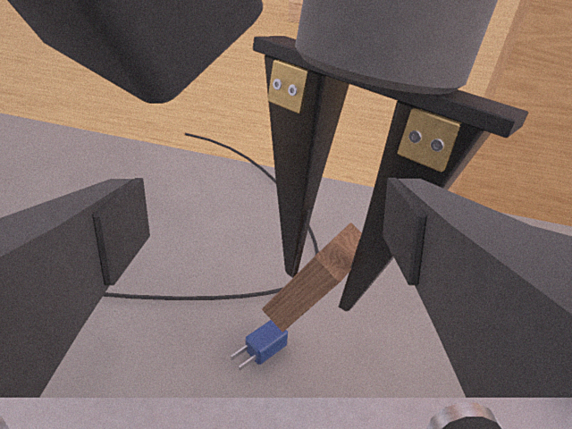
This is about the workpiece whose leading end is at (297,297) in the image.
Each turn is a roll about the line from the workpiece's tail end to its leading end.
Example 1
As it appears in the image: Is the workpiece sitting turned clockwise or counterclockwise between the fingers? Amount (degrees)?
25 degrees clockwise
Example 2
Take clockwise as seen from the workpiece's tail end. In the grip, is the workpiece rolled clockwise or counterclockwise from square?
Counterclockwise
